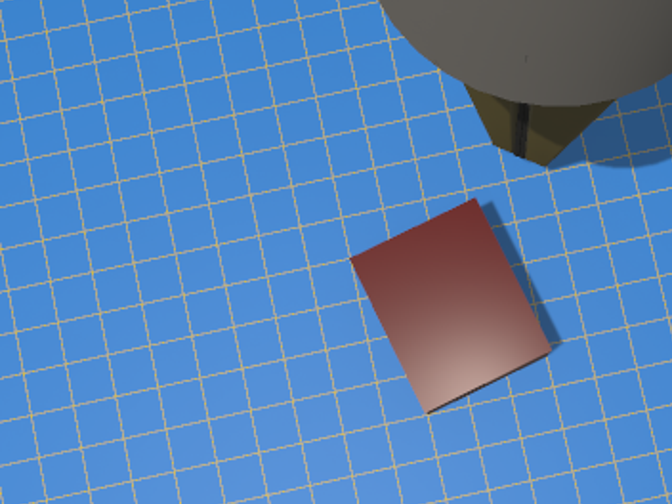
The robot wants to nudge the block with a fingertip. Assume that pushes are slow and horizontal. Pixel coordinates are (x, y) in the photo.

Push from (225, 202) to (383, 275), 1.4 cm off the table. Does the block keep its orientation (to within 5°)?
Yes.
